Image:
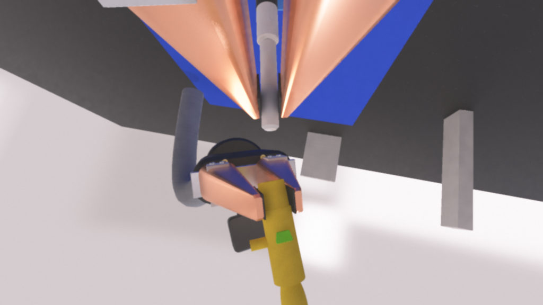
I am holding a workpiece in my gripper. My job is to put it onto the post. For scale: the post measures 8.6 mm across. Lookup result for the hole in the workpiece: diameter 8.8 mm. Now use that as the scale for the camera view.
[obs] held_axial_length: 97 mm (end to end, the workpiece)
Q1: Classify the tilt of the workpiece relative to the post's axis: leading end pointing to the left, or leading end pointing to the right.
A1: left
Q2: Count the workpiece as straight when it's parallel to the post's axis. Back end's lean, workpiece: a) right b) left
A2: a
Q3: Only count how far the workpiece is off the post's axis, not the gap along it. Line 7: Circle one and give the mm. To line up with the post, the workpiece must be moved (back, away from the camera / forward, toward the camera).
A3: Forward, toward the camera, 9.4 mm
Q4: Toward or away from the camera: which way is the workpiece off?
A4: Away from the camera
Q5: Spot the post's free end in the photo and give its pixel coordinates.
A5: (270, 129)
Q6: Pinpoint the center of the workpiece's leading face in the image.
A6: (270, 181)
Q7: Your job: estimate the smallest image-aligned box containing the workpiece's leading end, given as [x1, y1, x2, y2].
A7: [257, 178, 283, 184]
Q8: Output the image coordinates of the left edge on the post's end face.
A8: (264, 129)
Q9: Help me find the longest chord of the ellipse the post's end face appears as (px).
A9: 12 px
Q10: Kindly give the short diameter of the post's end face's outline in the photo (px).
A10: 3 px
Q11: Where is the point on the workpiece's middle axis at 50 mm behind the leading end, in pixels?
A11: (290, 284)
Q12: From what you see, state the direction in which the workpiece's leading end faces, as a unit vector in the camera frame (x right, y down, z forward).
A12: [-0.19, -0.97, 0.17]
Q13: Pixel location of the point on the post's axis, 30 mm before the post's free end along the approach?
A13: (272, 191)
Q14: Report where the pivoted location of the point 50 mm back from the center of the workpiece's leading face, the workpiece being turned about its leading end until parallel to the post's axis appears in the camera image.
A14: (273, 285)
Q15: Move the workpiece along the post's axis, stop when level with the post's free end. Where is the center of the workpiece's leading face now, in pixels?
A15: (269, 134)
